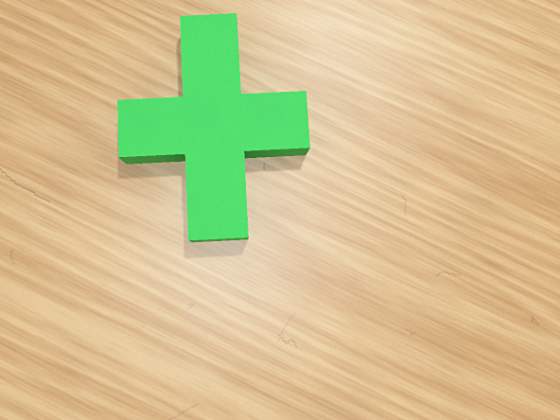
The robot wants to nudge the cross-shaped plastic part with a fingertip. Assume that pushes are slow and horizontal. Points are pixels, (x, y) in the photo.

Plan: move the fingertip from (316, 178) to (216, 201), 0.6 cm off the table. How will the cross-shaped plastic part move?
It slides, and turns clockwise by about 25° (seen from above).
